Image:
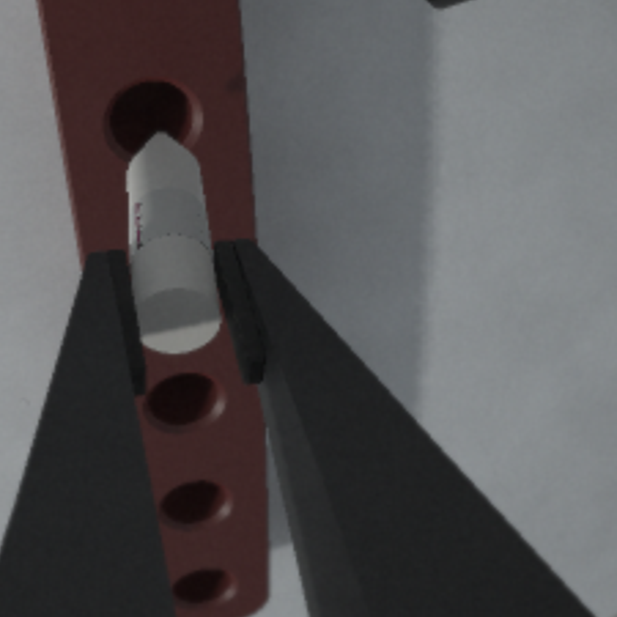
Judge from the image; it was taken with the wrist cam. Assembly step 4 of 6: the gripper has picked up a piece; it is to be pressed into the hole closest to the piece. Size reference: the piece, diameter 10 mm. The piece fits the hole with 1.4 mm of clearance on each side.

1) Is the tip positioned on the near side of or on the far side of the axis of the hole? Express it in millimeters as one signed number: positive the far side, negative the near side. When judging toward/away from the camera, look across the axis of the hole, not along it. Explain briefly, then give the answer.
Tip at (160, 140), hole at (153, 122)
Gap along the axis ≈ 6.0 mm
Pushed straight in, it lands at (154, 122)
Its miss has a component of 0.3 px to the near side
Scale that way ≈ 5.9 px/mm
Offset = 0.3 / 5.9 = 0.1 mm
So: -0.1
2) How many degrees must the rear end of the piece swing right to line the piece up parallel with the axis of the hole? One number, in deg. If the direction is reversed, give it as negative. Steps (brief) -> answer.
Tip at (160, 140)
30 mm back along its center line: (172, 271)
If it were straight, that would be at (199, 253)
The difference has a component of 31.7 px left
At about 8.35 px/mm, that's 31.7 / 8.35 = 3.8 mm
Its rear end leans asin(3.8 / 30) = 7° that way, so its tip points right
So: +7
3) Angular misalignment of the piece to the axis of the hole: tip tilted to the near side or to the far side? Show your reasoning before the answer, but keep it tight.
Tip at (160, 140)
30 mm back along its center line: (172, 271)
If it were straight, that would be at (199, 253)
The difference has a component of 9.6 px to the far side
At about 6.75 px/mm, that's 9.6 / 6.75 = 1.4 mm
Its rear end leans asin(1.4 / 30) = 3° that way, so its tip points to the near side
So: near side
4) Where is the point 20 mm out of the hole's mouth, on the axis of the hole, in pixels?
(175, 188)
